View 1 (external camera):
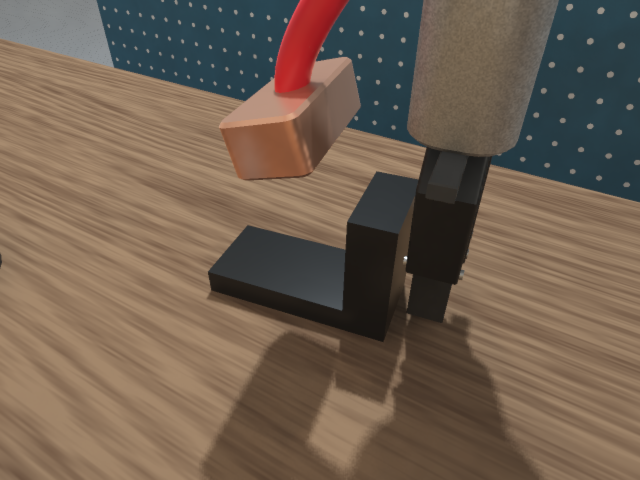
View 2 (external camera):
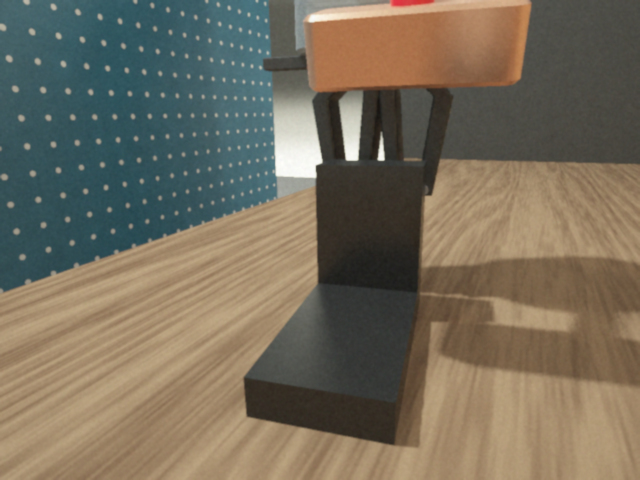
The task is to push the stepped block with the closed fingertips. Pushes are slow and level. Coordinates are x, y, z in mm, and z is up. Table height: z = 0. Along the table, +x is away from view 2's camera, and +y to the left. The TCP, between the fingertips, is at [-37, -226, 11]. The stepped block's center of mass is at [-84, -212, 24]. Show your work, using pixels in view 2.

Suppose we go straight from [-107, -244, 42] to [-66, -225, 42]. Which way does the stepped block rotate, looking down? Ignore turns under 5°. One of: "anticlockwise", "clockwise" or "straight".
Center of mass: [362, 276]
Path: [455, 252] to [387, 226]
Looking along the push, its line passes 20 mm right of the center of mass.
Pushing on the right turns it counterclockwise.
Answer: anticlockwise
